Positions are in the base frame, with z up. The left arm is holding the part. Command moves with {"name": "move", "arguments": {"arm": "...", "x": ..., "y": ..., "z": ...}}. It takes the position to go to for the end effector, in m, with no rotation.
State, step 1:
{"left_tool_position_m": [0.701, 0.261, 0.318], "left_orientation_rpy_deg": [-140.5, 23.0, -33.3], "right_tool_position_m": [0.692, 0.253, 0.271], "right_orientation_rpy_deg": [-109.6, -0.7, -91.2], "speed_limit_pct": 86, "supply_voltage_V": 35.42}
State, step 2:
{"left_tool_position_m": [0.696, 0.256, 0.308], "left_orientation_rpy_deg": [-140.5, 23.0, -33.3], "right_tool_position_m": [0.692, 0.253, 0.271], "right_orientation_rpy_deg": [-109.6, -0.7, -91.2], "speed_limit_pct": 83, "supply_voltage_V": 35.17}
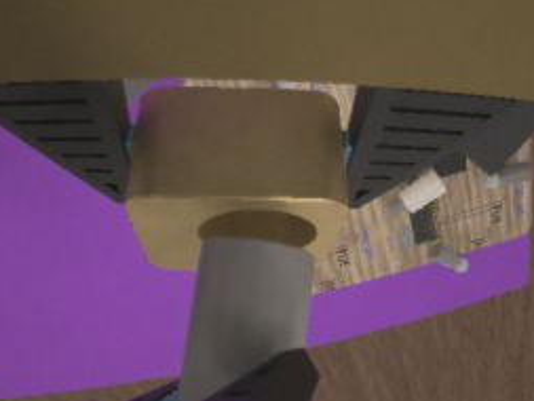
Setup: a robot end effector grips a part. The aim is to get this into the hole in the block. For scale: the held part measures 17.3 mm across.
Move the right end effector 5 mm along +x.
{"name": "move", "arguments": {"arm": "right", "x": 0.697, "y": 0.253, "z": 0.271}}
